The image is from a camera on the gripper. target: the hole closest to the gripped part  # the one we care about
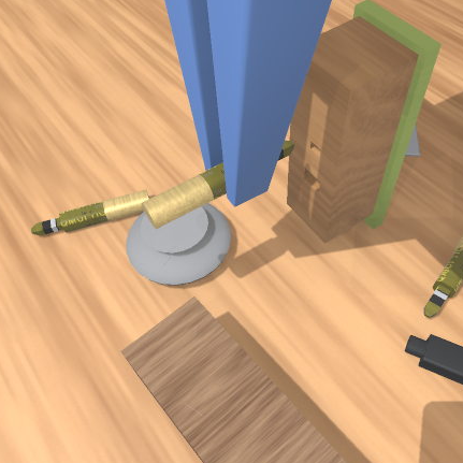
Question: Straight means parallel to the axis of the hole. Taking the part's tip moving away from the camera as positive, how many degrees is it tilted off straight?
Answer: -2°
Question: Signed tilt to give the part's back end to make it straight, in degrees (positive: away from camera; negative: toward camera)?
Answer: -2°
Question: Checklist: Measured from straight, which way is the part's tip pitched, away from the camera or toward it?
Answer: The tip is pitched 2° toward the camera.
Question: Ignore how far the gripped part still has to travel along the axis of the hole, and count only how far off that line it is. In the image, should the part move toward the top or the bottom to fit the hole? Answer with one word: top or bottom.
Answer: bottom
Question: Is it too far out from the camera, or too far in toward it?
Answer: Too far in toward the camera, 1.8 mm.
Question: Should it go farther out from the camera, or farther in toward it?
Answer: Farther out from the camera, 1.8 mm.
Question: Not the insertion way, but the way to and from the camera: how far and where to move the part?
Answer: 1.8 mm farther from the camera
